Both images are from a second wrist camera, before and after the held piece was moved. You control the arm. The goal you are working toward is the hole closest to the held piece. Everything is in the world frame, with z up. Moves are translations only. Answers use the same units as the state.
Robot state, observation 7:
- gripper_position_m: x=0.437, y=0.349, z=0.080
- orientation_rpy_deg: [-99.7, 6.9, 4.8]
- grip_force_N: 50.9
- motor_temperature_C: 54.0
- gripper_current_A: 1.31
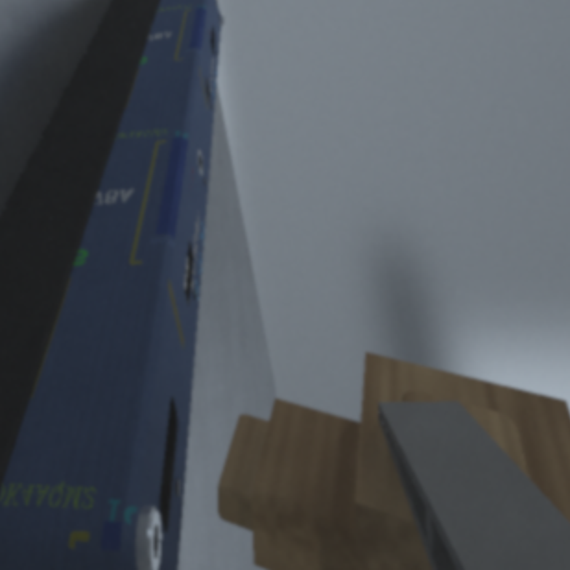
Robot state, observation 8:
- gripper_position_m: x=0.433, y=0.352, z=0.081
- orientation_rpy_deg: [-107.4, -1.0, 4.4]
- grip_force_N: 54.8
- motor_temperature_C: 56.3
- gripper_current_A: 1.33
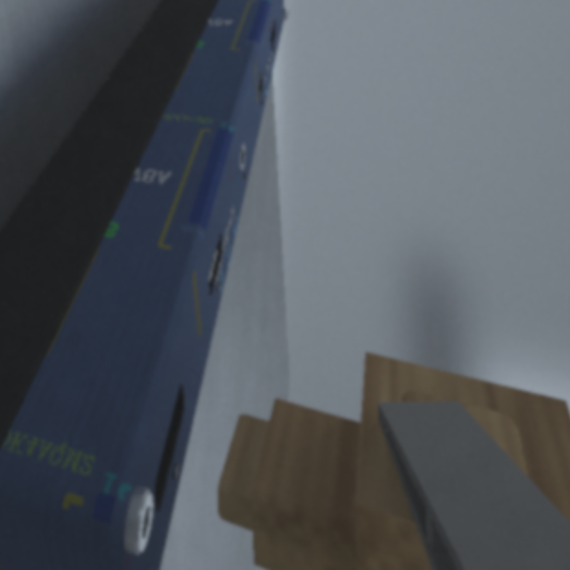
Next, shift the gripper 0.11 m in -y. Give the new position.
x=0.433, y=0.242, z=0.081
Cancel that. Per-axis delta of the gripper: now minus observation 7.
x=-0.004, y=0.003, z=0.001
